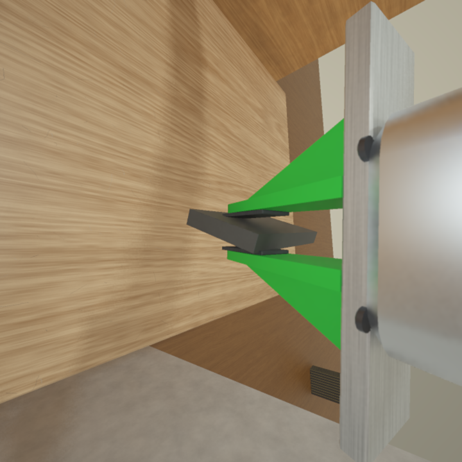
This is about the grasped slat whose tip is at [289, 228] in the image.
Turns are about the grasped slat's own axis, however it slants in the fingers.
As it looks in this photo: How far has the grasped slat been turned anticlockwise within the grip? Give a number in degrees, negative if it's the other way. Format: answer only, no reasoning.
-17
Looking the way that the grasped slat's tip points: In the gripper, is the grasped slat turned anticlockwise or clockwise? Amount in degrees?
Clockwise, 17°
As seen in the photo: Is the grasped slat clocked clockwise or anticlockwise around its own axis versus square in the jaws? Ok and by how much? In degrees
Clockwise, 17°
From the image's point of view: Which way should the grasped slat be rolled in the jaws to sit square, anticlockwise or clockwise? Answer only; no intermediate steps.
Anticlockwise
